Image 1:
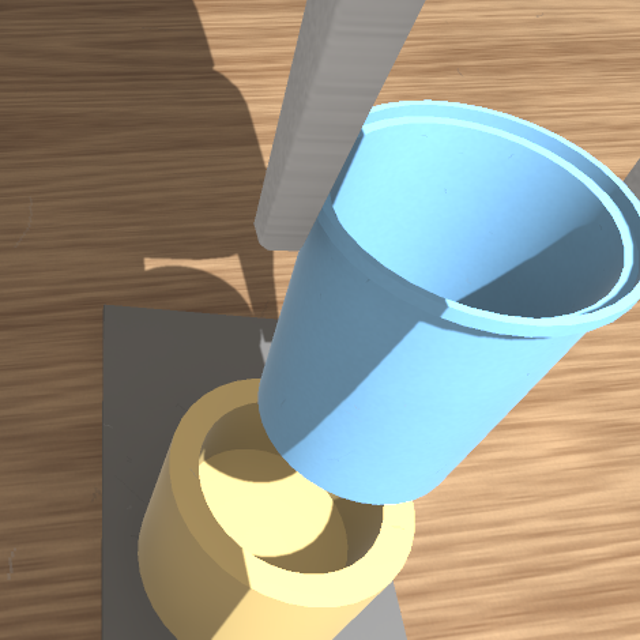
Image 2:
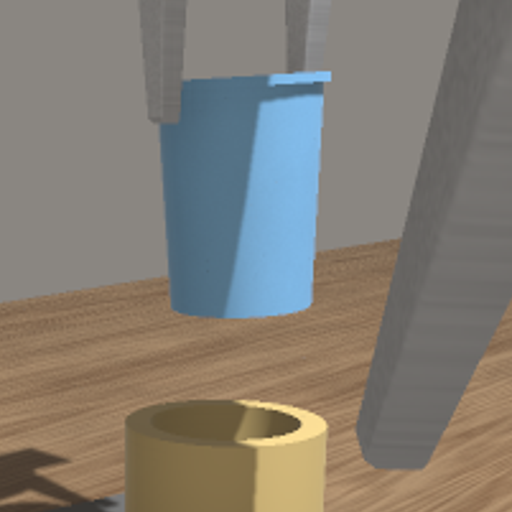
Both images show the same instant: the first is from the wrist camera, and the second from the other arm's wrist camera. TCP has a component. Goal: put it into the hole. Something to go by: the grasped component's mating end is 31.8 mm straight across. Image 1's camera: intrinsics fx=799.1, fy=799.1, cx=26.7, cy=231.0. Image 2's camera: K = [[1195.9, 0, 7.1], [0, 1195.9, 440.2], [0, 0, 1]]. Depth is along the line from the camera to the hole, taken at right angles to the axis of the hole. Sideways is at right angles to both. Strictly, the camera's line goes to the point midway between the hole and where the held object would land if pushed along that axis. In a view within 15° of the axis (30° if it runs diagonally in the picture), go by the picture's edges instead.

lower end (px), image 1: (354, 414)
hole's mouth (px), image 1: (289, 481)
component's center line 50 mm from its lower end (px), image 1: (475, 200)
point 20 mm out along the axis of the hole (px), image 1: (322, 428)
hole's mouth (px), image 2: (224, 421)
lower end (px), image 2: (240, 305)
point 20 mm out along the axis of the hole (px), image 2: (227, 337)
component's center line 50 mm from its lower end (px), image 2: (239, 78)
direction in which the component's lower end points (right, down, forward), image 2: [0.06, 0.96, 0.28]
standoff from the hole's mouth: 27.4 mm
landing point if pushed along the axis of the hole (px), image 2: (236, 420)
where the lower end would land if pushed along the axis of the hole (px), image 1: (304, 488)

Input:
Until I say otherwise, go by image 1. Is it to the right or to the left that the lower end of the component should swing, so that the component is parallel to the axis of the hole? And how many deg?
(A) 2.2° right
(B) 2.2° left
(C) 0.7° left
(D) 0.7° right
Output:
B

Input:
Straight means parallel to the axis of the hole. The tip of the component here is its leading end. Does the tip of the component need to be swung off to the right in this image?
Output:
No.

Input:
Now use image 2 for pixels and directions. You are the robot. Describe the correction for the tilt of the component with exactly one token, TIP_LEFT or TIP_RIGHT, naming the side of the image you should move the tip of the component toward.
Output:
TIP_LEFT

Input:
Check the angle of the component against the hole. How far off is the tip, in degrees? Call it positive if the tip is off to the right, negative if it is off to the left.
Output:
+1.9°
